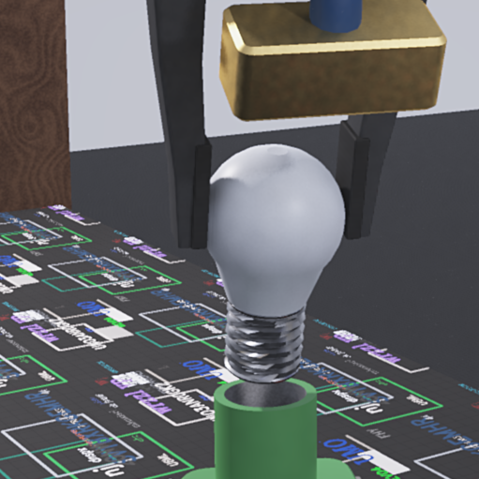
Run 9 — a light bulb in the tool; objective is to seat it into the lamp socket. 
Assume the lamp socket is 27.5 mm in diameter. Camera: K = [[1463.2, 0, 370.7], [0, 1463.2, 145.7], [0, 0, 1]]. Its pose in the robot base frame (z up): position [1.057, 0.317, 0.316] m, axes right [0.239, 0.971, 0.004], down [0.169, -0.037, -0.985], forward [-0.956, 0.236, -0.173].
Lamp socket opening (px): (265, 393)
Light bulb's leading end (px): (262, 365)
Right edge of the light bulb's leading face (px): (297, 366)
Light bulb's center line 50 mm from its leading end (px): (271, 230)
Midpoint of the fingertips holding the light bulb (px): (271, 232)
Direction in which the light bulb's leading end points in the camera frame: [-0.09, 0.92, 0.38]
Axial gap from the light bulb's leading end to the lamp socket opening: 9.8 mm
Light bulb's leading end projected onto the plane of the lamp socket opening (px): (262, 393)
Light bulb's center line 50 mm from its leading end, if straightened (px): (261, 218)

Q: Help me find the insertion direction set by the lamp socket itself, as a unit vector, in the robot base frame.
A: [0.00, 0.00, -1.00]

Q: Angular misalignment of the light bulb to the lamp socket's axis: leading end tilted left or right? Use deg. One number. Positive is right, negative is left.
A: -4

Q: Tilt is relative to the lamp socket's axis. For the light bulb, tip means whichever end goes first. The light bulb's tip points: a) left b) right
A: a

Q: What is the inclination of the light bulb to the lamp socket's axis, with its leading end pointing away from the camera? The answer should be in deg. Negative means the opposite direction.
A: 13

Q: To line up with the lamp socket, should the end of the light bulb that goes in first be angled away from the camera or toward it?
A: toward

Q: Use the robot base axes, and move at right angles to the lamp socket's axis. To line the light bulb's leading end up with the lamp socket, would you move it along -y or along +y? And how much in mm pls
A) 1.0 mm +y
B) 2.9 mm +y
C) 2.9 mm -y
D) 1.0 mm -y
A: A

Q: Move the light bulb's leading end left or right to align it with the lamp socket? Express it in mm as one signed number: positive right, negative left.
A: 0.9

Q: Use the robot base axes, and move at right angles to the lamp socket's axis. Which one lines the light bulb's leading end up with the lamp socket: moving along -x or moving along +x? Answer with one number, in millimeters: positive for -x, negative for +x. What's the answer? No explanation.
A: 0.3

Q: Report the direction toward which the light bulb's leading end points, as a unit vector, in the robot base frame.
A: [-0.23, -0.03, -0.97]
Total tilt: 13 degrees
